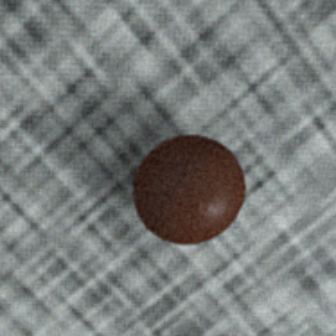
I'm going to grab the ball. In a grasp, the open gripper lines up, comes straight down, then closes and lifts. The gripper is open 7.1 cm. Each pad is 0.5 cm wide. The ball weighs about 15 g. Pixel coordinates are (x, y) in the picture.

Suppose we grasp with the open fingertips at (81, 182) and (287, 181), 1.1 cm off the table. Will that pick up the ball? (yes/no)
yes
